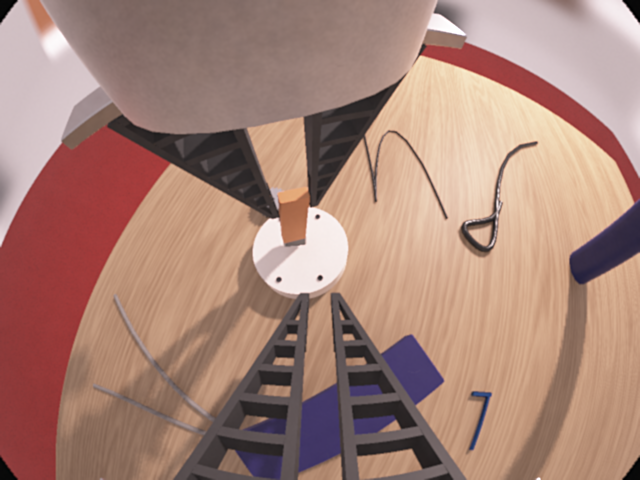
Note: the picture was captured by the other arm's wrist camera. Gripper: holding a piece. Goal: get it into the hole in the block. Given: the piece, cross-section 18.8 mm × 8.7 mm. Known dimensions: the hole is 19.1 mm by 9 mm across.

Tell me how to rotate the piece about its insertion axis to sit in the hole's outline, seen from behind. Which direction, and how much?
Clockwise, 16 degrees
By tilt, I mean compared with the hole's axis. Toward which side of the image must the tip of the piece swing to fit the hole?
Right
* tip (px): (293, 236)
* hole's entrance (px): (293, 240)
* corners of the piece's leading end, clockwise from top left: (280, 234), (303, 228), (306, 238), (283, 243)
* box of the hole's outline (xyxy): [282, 235, 305, 246]
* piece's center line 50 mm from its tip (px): (293, 197)
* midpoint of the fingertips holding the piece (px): (294, 210)
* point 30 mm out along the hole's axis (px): (287, 221)
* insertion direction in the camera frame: [0.05, 0.45, 0.89]
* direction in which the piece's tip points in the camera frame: [-0.10, 0.47, 0.88]
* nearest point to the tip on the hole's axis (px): (292, 236)
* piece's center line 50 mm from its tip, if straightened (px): (282, 198)
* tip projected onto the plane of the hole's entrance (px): (294, 240)
